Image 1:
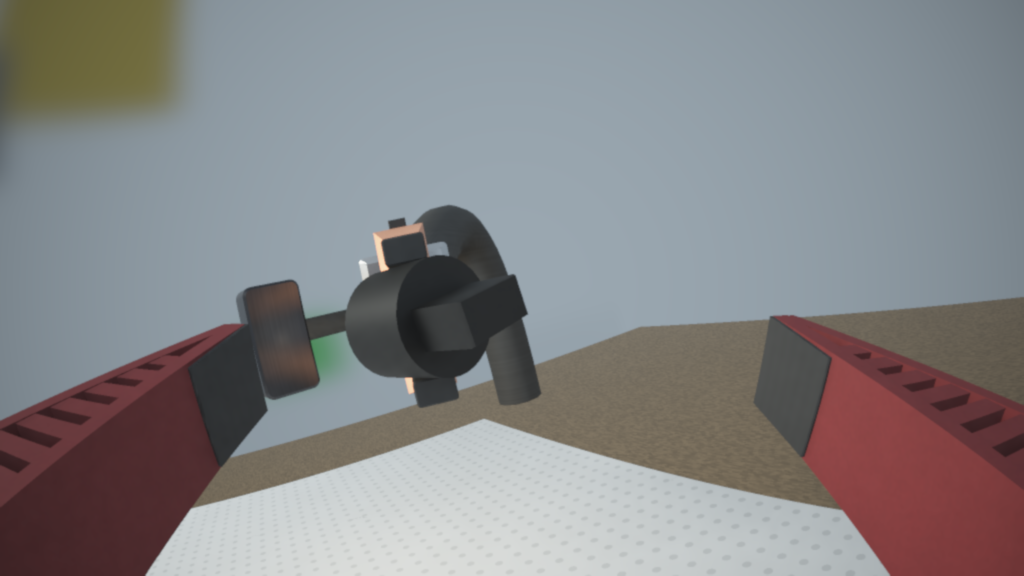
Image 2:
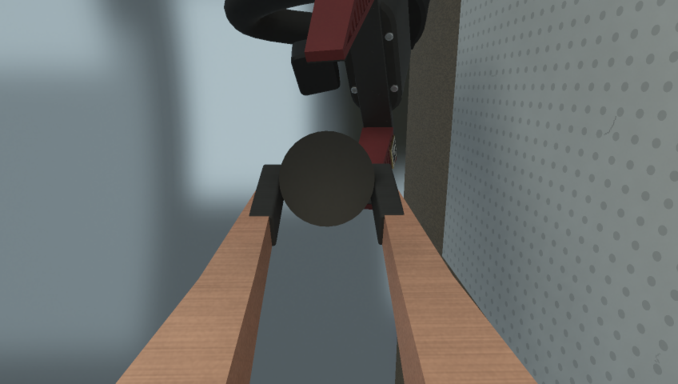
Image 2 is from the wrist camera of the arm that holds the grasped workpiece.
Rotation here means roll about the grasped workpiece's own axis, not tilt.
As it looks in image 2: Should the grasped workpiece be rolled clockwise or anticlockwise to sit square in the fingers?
Anticlockwise
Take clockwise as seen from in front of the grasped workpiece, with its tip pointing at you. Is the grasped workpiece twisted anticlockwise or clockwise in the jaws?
Anticlockwise
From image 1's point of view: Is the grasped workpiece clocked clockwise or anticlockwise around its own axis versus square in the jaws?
Anticlockwise
